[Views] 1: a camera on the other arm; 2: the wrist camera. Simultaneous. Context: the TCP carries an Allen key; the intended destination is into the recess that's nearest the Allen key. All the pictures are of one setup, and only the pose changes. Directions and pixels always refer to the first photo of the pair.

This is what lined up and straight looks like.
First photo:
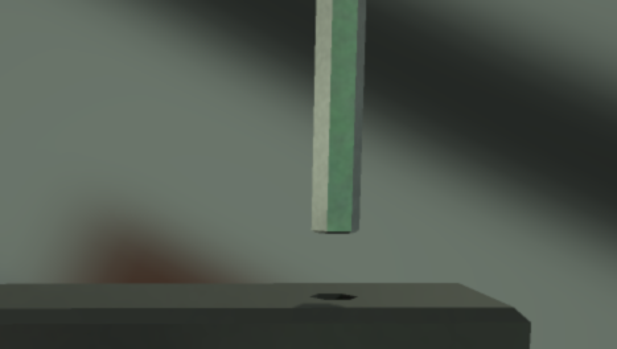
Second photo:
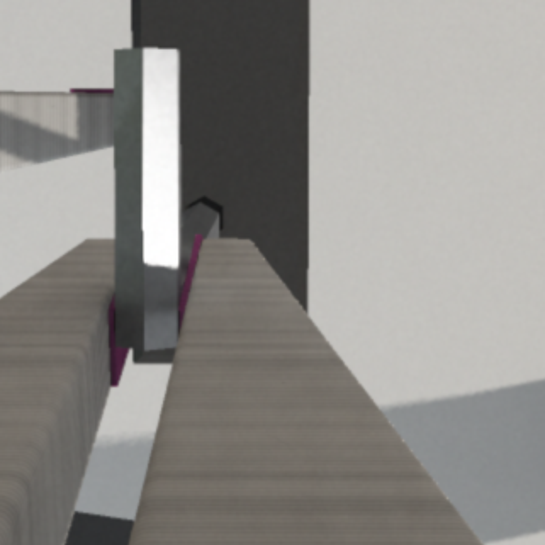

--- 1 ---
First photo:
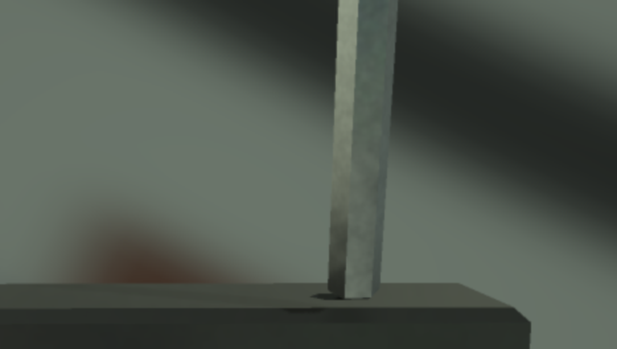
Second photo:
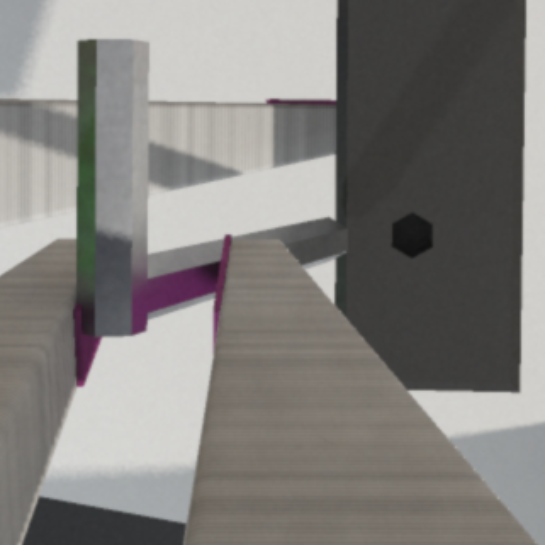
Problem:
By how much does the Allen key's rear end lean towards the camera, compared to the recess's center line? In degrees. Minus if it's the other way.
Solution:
15
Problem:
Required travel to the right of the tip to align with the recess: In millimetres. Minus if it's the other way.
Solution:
-2
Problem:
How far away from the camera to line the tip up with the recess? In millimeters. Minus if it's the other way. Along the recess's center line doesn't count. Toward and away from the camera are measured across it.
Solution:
11
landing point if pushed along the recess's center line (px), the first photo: [352, 310]

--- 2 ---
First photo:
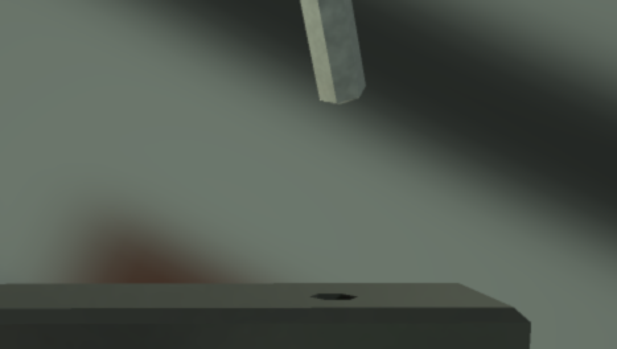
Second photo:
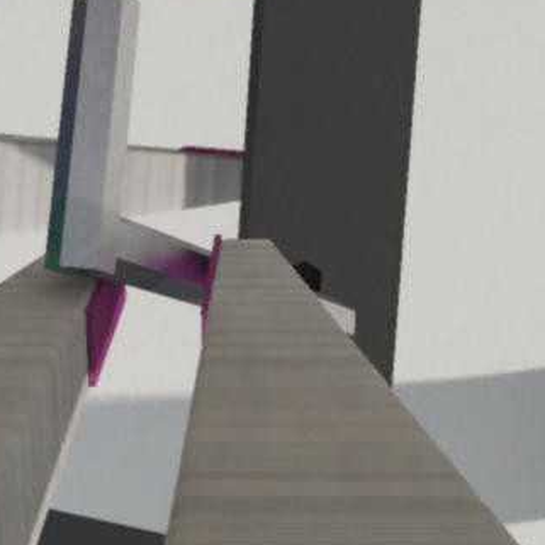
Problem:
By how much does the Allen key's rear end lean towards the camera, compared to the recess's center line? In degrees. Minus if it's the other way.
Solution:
27
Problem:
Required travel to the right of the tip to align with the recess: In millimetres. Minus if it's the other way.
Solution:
-1
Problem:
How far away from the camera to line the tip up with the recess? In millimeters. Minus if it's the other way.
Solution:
-4
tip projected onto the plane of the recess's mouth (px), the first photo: [338, 292]

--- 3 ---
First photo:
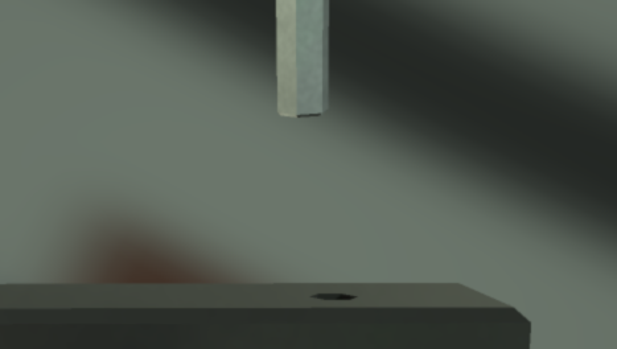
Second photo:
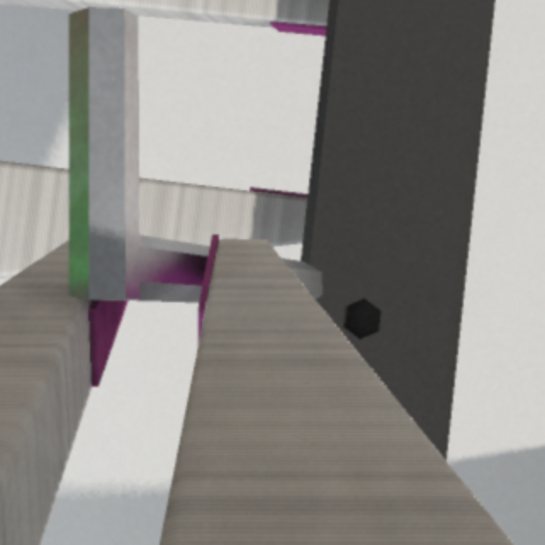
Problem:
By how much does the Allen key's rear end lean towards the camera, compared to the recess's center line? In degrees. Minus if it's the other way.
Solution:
11
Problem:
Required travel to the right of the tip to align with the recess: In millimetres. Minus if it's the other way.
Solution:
4
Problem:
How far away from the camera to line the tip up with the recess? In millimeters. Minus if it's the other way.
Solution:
8
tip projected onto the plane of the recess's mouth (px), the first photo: [299, 305]

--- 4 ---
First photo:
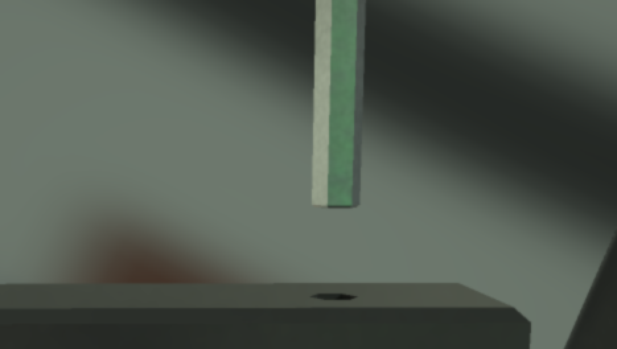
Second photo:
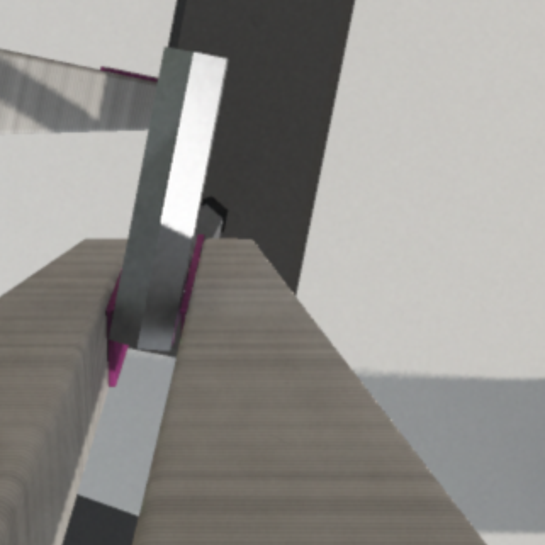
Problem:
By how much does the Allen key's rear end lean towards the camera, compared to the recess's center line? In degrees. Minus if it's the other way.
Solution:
0
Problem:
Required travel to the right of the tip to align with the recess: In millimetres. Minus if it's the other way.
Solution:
0
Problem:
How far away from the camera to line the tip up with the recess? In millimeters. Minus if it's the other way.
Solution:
0
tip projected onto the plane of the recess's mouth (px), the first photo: [333, 296]
